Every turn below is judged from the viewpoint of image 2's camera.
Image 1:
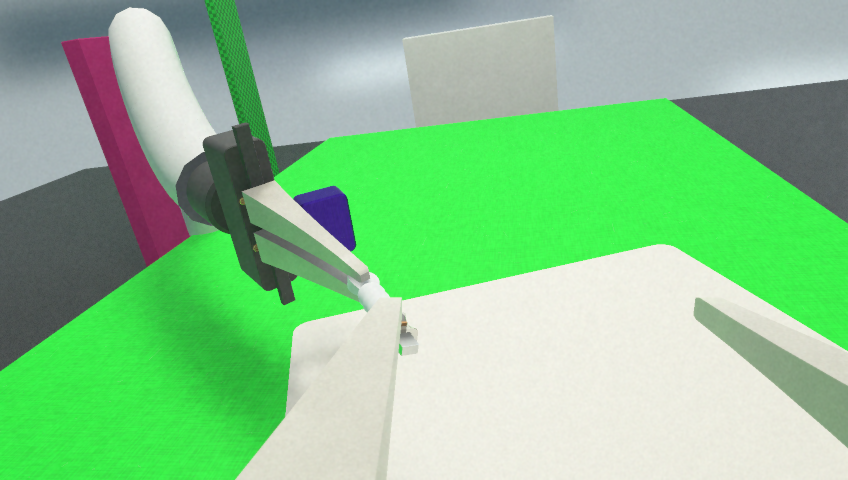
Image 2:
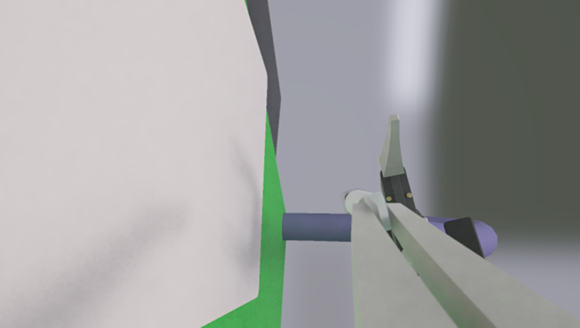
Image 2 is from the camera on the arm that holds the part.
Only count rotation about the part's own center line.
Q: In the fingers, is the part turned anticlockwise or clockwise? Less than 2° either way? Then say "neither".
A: anticlockwise
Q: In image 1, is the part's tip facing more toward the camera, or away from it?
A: toward
